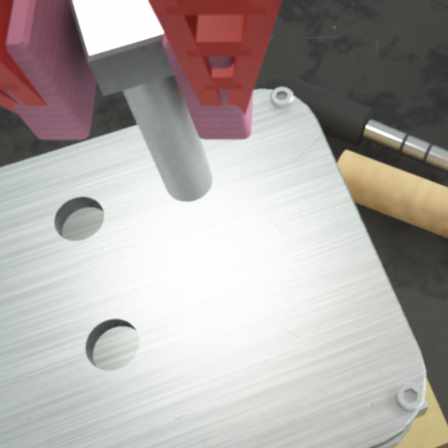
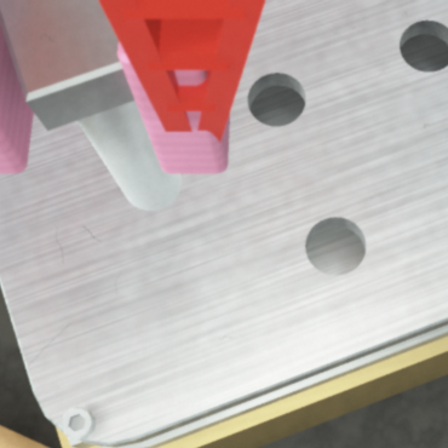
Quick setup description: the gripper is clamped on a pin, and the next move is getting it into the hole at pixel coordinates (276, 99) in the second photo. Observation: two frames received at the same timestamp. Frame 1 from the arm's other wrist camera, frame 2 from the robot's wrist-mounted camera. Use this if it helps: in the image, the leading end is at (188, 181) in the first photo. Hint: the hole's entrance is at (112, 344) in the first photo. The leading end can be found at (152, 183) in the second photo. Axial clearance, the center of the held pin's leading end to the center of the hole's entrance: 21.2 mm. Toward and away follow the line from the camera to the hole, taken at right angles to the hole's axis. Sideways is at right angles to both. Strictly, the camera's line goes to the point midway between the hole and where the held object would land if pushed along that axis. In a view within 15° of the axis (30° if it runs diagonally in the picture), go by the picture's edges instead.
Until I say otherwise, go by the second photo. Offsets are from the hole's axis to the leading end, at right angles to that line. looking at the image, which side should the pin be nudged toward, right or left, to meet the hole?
right
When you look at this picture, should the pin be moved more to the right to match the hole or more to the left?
right
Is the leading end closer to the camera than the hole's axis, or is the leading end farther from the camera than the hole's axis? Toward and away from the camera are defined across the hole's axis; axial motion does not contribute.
closer
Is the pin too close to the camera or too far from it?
Too close
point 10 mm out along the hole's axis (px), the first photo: (96, 327)
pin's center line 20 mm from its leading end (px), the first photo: (164, 116)
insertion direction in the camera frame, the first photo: [0.00, 0.43, 0.90]
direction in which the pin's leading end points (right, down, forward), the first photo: [0.00, 0.43, 0.90]
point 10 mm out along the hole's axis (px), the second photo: (272, 72)
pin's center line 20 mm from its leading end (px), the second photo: (121, 125)
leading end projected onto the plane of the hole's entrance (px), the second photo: (176, 228)
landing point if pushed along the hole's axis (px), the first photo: (207, 232)
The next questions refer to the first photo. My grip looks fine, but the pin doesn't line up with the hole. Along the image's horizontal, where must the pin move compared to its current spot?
To the left of it.
